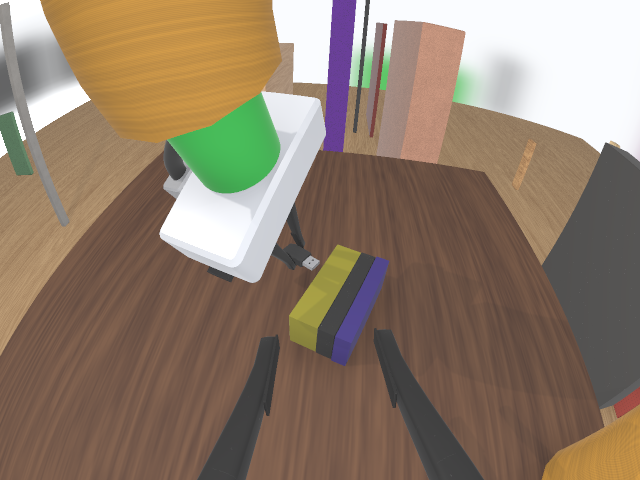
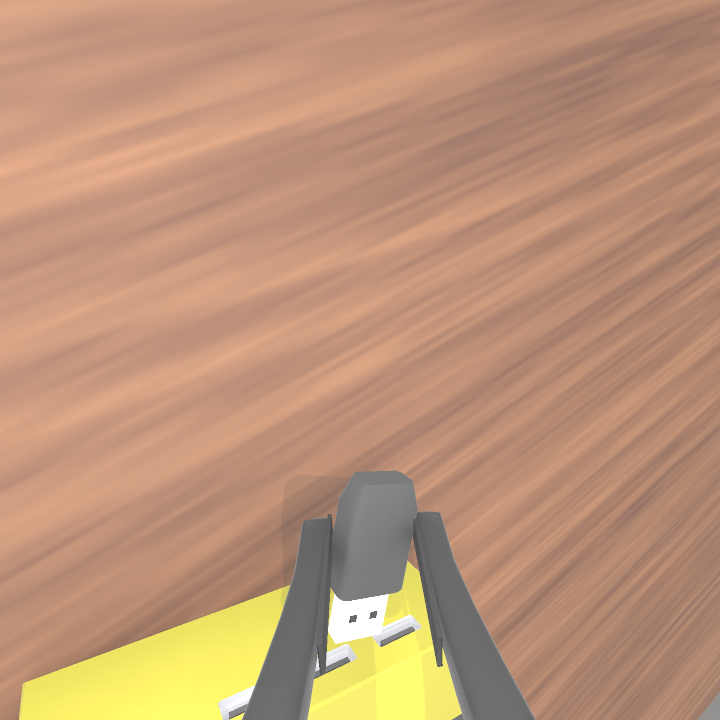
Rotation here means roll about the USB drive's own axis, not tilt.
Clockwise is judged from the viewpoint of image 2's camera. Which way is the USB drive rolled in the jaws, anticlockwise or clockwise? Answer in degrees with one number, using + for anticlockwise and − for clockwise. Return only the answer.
28.0
